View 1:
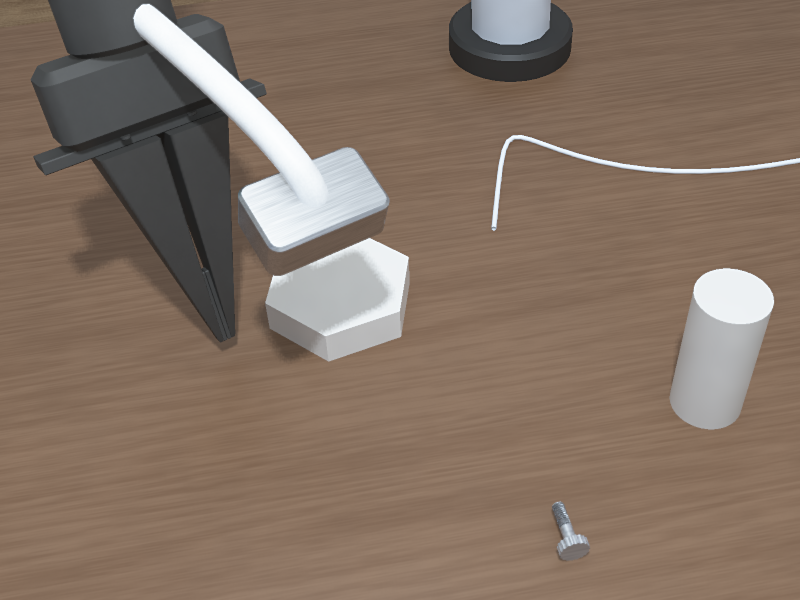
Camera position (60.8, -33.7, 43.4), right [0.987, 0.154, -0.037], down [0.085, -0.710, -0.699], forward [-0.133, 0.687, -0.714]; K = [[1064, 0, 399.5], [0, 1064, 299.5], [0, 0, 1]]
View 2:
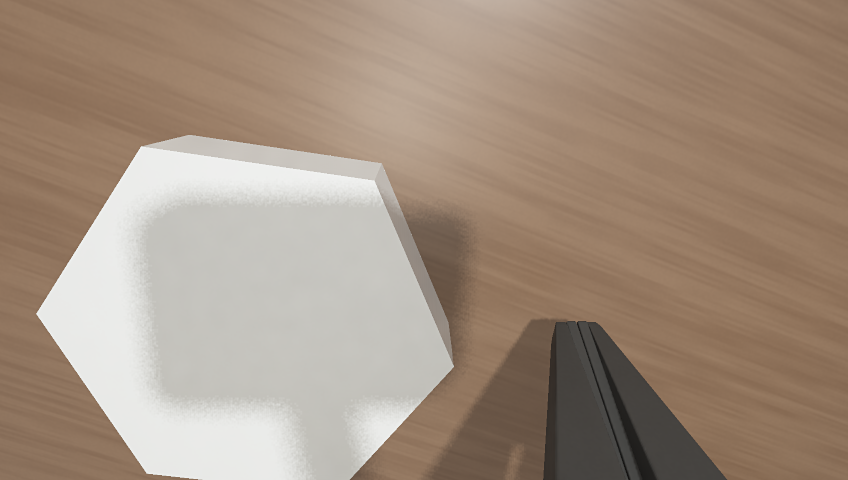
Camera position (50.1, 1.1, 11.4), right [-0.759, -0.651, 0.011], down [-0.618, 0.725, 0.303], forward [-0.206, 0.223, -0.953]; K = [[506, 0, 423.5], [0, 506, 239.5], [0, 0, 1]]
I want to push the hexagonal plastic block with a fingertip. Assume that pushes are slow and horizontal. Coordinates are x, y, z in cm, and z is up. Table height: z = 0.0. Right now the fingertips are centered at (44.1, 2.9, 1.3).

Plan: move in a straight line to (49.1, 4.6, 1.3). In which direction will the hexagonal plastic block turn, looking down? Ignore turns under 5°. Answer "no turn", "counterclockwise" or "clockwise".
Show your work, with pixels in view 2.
The push goes from (573, 329) to (344, 248).
In view 2, it goes mostly left.
The center of mass is at (264, 318). Projected to the push's height, it's at (260, 324).
The push's line passes above the center of mass.
Pushing left, above the center of mass, turns it counterclockwise.
Answer: counterclockwise
